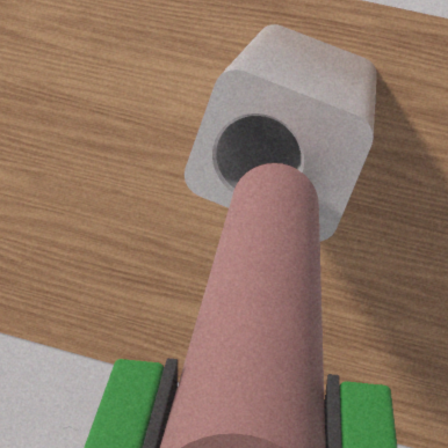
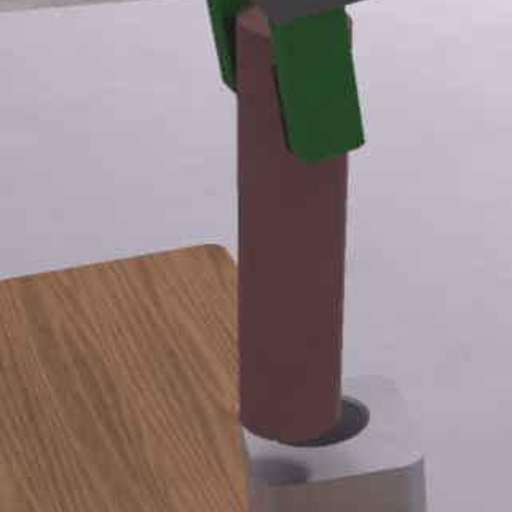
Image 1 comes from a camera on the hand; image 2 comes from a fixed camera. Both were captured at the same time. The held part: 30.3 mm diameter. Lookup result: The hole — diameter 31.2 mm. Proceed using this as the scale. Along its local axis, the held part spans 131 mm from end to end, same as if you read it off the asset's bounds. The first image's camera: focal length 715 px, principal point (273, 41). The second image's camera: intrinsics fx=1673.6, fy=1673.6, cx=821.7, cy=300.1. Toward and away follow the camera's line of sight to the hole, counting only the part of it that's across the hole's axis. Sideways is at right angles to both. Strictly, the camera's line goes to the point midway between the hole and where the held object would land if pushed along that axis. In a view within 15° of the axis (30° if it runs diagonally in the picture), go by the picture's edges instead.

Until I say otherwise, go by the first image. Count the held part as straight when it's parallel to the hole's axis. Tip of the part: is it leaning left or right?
Left.

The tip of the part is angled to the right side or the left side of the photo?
It is angled to the left side.

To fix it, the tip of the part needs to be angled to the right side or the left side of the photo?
It needs to be angled to the right side.

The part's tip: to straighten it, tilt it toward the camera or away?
Toward, by 4°.

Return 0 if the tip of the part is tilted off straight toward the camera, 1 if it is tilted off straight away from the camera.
1

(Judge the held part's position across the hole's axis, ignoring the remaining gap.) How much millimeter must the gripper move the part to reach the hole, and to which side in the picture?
12 mm to the left

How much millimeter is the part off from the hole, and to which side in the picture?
12 mm to the right

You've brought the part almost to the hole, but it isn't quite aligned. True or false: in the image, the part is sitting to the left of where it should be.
False

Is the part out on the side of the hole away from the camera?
Yes
